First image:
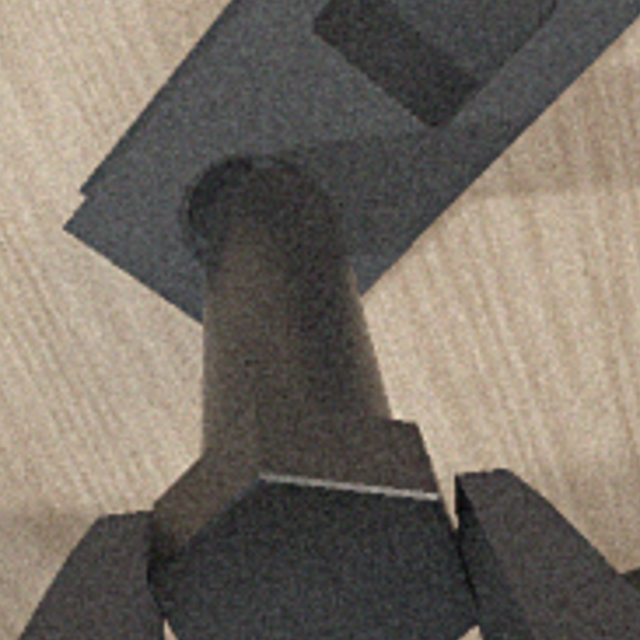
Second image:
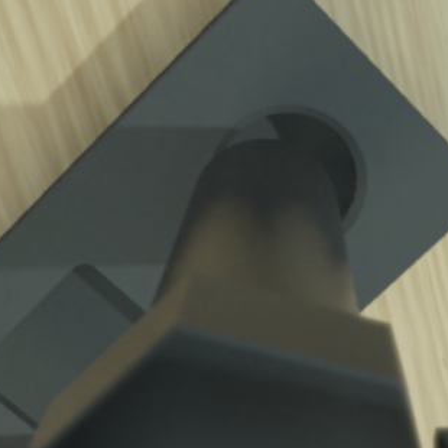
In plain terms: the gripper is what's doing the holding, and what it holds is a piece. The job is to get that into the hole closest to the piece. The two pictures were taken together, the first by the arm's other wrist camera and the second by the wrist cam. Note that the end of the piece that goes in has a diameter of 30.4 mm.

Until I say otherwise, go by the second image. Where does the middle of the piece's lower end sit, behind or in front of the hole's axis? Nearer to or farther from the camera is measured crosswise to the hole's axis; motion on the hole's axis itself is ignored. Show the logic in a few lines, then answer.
The second image: leading end at (264, 207), hole at (288, 183)
The first image: leading end at (271, 225), hole at (250, 219)
Let g be the gap along the axis, d the offset away from the second image's camera, and s the offset to the right in the second image
s ≈ -5.4 mm
In the second image it looks 4.3 mm out along the axis: 0.26 g + 0.97 d + 0.05 s = 4.3
In the first image it looks 1.3 mm out along the axis: 0.42 g - 0.89 d + 0.18 s = 1.3
Solving: g = 9.8 mm, d = 2.1 mm
So: Behind
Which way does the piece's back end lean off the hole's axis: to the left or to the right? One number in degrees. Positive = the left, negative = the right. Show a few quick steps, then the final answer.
Leading end at (264, 207)
50 mm back along its center line: (257, 295)
If it were straight, that would be at (268, 295)
The difference has a component of 11.0 px to the left
At about 6.34 px/mm, that's 11.0 / 6.34 = 1.7 mm
Its back end leans asin(1.7 / 50) = 2° that way, so its leading end points to the right
So: 2
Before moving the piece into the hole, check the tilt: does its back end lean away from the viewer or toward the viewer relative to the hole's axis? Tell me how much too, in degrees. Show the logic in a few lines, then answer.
Leading end at (264, 207)
50 mm back along its center line: (257, 295)
If it were straight, that would be at (268, 295)
The difference has a component of 1.5 px toward the viewer
At about 5.91 px/mm, that's 1.5 / 5.91 = 0.3 mm
Its back end leans asin(0.3 / 50) = 0° that way
So: 0 deg
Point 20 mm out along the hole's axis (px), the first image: (250, 257)
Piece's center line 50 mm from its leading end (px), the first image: (286, 341)
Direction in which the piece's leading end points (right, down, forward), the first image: [-0.03, -0.42, 0.91]
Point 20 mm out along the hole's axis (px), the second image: (291, 209)
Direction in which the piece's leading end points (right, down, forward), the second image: [-0.02, -0.30, 0.95]
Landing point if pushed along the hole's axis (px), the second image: (264, 195)
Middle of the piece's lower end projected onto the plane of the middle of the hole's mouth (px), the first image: (271, 207)
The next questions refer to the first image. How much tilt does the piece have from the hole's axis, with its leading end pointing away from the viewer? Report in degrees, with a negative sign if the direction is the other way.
0
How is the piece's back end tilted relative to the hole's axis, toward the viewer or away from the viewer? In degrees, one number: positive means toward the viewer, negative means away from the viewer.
0
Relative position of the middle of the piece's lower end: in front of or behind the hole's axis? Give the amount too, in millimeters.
In front, 3.0 mm
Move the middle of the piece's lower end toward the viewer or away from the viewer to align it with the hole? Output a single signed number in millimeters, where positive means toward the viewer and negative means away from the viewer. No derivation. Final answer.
-3.0
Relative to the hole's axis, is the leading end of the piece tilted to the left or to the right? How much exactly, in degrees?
Left, 2 deg
